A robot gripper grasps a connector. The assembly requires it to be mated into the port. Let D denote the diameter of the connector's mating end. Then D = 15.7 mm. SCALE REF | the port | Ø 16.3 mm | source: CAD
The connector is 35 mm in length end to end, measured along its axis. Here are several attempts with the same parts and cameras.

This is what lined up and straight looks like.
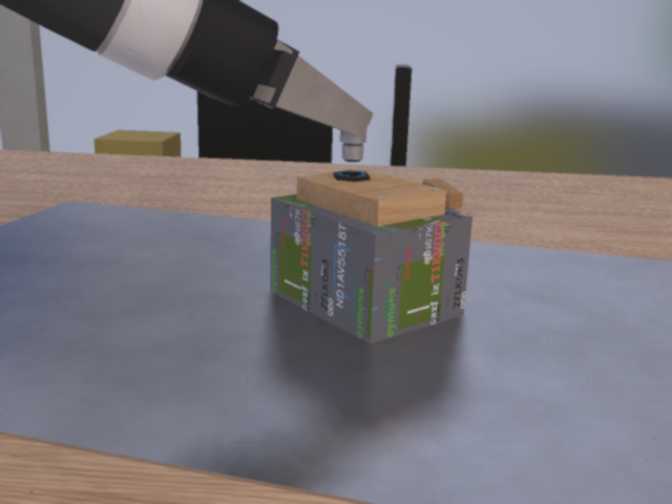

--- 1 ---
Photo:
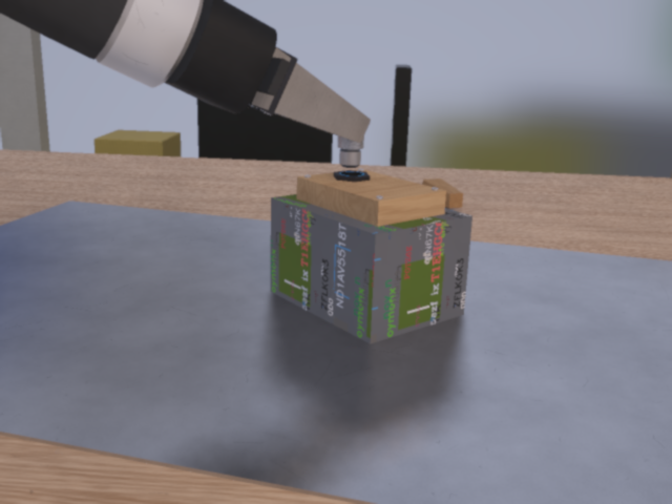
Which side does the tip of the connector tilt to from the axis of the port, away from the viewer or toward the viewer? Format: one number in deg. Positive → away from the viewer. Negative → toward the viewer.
0
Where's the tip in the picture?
[349, 166]
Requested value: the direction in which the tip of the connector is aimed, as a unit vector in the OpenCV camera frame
[-0.03, 0.95, 0.30]
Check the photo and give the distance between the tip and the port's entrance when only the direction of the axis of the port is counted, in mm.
4.8 mm

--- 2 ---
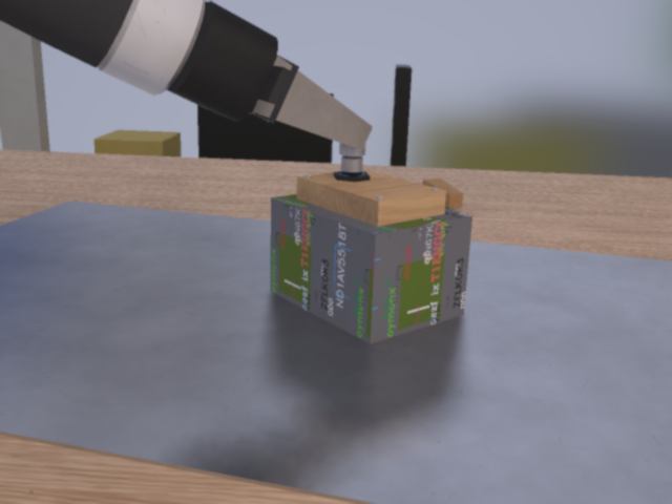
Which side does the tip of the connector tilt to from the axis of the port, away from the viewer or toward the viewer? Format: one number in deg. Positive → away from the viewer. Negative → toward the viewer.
0
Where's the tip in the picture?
[351, 173]
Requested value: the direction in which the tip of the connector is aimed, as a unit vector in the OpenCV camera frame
[-0.03, 0.95, 0.30]
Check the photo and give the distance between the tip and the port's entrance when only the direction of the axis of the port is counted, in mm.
0.2 mm

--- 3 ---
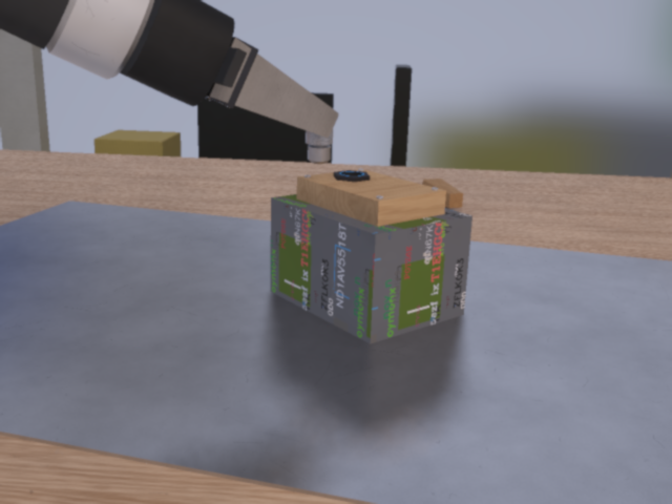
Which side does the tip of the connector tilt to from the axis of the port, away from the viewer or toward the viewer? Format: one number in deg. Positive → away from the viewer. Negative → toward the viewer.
4
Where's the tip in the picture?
[318, 162]
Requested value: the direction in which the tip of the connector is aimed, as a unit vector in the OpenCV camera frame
[-0.03, 0.93, 0.36]
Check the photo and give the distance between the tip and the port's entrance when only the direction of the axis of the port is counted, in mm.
10.1 mm
